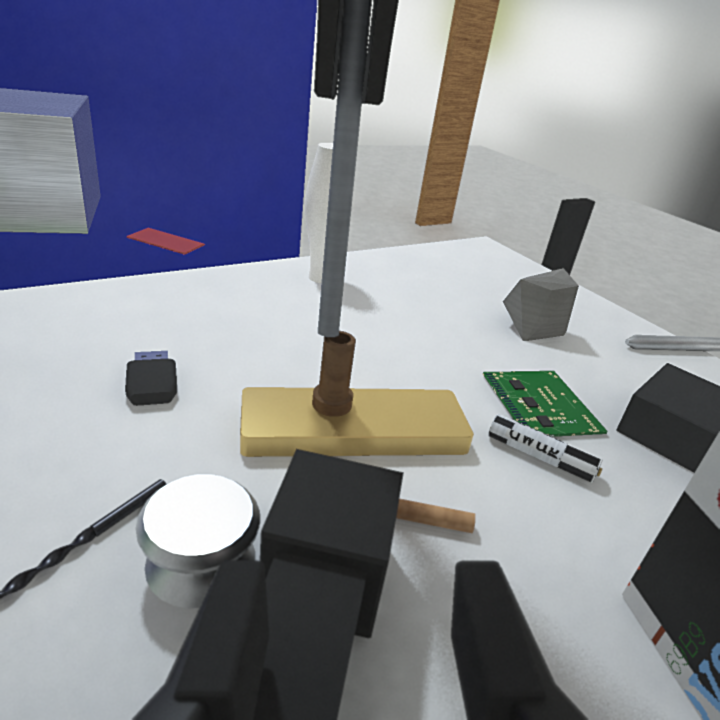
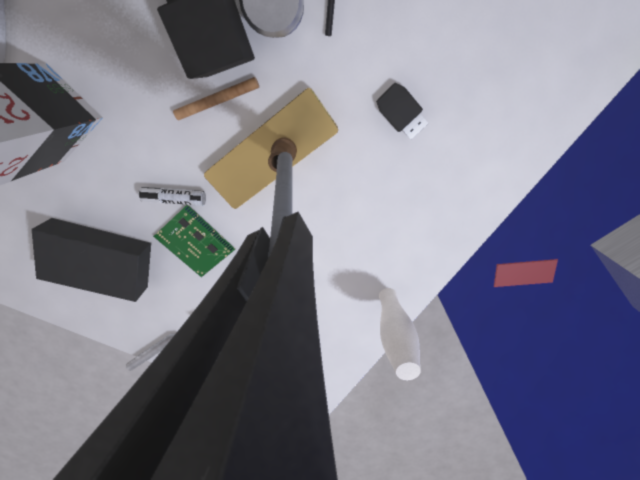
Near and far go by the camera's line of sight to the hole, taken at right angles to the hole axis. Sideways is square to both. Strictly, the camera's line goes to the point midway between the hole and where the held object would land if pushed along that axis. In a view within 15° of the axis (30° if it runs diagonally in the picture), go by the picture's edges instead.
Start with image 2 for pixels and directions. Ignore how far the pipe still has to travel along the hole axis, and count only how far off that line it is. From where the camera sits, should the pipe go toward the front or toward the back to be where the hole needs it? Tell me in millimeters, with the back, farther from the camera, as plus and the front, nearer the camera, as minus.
+4 mm
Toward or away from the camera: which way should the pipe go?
Away from the camera
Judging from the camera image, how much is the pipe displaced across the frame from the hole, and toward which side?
3 mm toward the right
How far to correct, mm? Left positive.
3 mm
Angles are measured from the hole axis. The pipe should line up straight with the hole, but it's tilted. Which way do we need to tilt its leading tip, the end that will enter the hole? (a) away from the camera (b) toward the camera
a
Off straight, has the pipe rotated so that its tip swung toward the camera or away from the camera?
Toward the camera
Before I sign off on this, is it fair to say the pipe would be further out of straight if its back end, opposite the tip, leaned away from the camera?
Yes
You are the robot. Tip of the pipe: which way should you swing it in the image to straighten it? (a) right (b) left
a
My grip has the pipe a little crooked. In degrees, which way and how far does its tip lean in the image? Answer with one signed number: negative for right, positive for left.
7°
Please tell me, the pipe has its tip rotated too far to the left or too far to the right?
Too far to the left.
